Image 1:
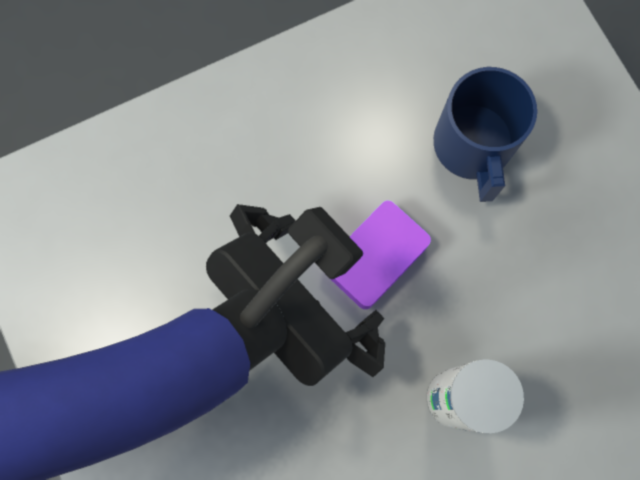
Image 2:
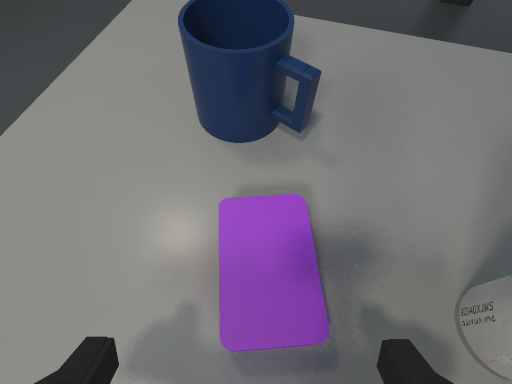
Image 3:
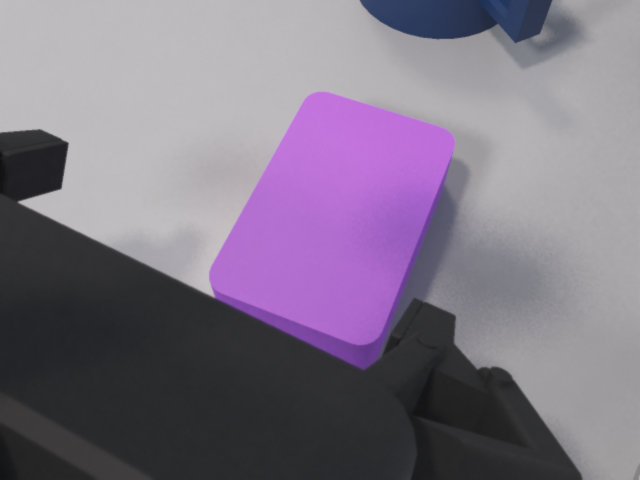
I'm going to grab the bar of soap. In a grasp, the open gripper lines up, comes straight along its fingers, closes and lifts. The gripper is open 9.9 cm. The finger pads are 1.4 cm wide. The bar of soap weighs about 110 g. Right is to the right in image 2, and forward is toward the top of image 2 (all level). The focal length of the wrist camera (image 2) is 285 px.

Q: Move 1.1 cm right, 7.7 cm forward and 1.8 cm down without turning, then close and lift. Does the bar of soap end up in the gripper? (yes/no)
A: no
